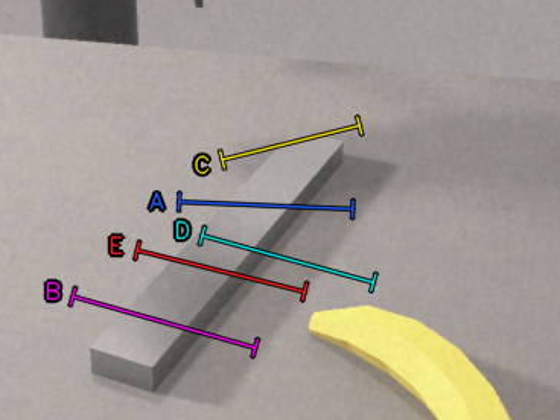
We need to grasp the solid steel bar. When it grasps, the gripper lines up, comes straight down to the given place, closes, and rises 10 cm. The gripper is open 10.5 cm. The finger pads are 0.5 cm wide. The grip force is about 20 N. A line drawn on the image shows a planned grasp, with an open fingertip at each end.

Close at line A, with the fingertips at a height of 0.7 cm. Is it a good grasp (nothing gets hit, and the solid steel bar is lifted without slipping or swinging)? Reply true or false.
false
